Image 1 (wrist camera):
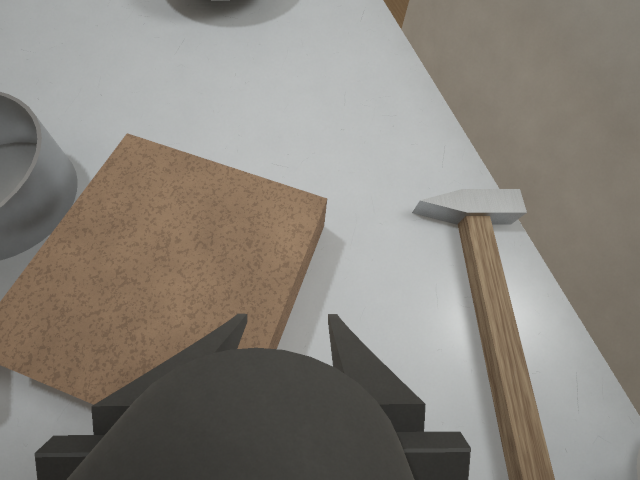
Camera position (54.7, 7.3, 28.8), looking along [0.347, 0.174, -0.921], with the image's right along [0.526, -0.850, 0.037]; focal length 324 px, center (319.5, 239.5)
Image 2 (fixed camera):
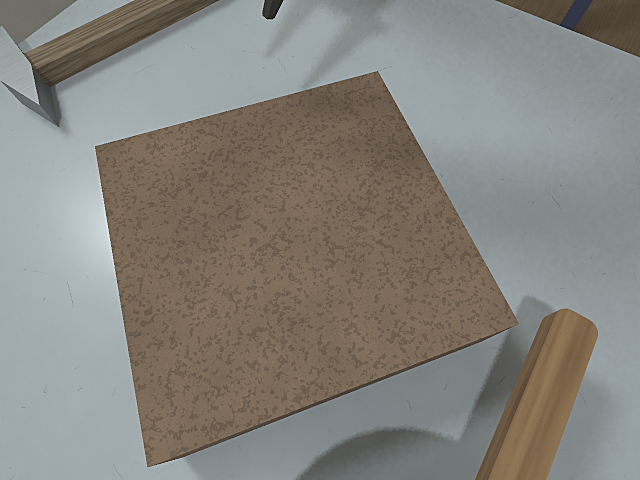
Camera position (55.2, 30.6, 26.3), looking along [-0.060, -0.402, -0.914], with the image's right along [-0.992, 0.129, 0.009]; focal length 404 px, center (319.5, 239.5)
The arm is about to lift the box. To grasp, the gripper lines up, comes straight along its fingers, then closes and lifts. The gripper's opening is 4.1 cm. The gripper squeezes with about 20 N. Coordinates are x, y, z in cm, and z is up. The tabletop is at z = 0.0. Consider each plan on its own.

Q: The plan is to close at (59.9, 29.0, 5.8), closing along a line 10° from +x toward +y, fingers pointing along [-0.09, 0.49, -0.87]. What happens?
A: The fingers miss it, and close on air.

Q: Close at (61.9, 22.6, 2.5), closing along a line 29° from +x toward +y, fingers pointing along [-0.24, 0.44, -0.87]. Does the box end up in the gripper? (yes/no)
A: no
